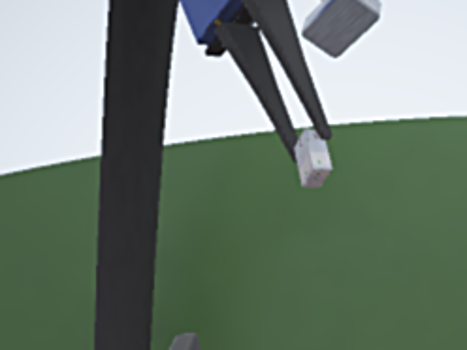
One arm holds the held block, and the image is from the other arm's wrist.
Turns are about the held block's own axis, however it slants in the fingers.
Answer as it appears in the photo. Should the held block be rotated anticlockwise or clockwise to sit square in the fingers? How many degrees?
18° clockwise

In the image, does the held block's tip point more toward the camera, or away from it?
Toward

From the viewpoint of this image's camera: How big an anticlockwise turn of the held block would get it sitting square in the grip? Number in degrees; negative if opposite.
-18
